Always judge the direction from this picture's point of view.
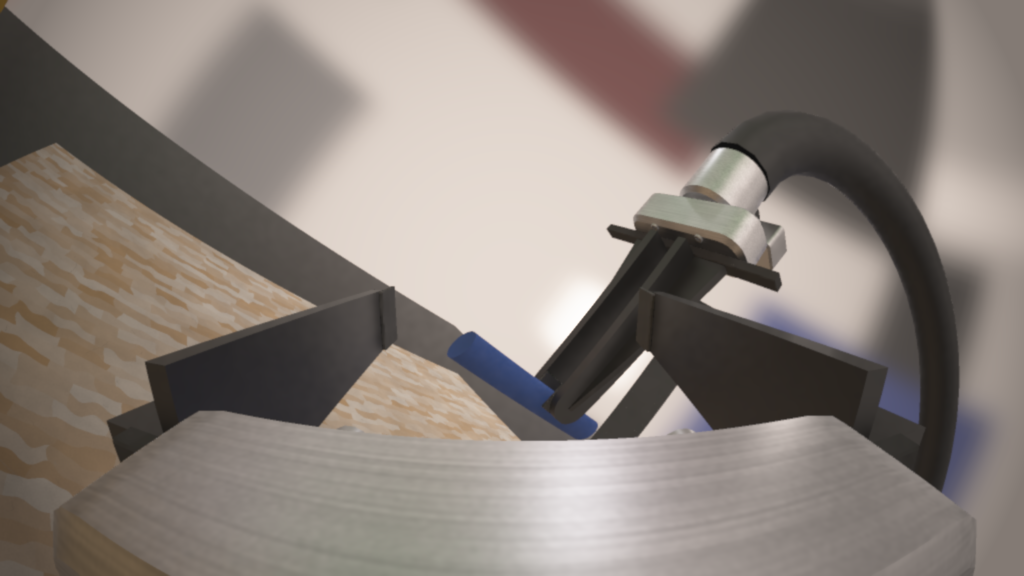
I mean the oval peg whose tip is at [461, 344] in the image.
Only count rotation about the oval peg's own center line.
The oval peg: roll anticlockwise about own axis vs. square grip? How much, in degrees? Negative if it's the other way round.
-30
